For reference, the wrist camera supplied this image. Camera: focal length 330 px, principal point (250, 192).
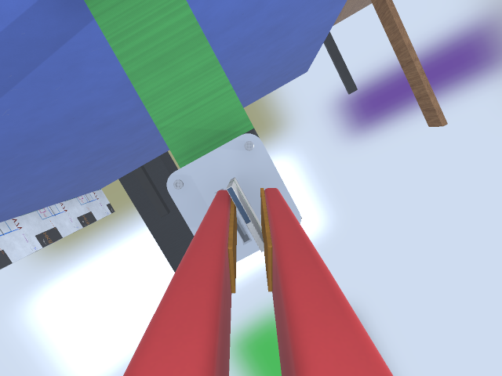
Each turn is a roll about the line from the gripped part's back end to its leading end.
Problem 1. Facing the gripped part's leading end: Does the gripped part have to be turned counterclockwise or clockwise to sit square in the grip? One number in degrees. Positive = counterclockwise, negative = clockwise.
26
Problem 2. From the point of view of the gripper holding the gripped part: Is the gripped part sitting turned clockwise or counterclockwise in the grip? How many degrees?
counterclockwise, 26 deg
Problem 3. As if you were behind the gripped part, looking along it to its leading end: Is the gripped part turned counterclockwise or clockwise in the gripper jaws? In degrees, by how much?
counterclockwise, 26 deg
